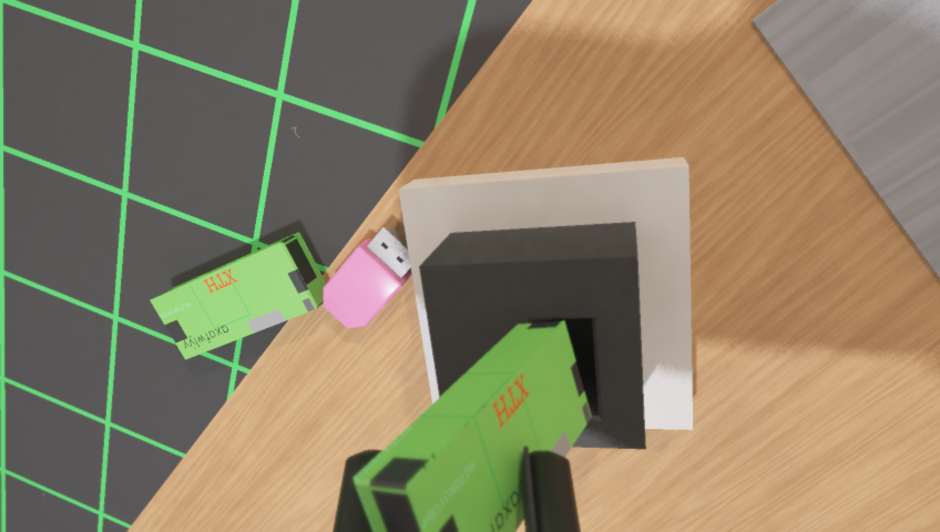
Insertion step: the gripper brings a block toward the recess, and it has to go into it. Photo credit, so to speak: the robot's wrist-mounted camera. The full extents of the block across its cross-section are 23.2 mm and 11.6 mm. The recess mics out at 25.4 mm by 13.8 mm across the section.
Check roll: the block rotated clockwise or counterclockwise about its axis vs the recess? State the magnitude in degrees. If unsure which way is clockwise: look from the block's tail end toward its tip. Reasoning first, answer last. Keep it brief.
Across its tip, its midline runs from x=542, y=324 to x=568, y=412
Matched to the recess, that would run from x=551, y=324 to x=559, y=411
So it's rolled about 11° counterclockwise
=> counterclockwise, 11 degrees
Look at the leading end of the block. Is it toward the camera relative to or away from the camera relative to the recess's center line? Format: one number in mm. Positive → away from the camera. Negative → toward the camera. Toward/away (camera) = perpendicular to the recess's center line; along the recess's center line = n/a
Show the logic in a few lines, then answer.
Tip at x=555, y=369, recess at x=565, y=369
Gap along the axis ≈ 7.2 mm
Pushed straight in, it lands at x=558, y=354
Its miss has a component of 13.6 px toward the camera
Scale that way ≈ 3.8 px/mm
Offset = 13.6 / 3.8 = 3.6 mm
=> -3.6
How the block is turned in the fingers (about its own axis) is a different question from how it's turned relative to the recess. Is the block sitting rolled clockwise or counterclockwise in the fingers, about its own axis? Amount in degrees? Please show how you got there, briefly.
Across its tip, its midline runs from x=542, y=324 to x=568, y=412
Square in the fingers, that would run from x=559, y=326 to x=552, y=409
So it's rolled about 21° counterclockwise
=> counterclockwise, 21 degrees
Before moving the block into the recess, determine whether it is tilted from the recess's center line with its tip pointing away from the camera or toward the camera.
toward
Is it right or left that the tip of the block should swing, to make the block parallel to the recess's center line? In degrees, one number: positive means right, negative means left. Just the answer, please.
-17
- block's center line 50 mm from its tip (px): x=429, y=518
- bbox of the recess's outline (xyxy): [531, 319, 598, 417]
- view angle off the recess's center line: 29 degrees
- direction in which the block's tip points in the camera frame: [0.51, -0.34, 0.79]
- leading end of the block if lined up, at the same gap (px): x=562, y=385
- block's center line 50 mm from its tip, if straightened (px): x=521, y=528
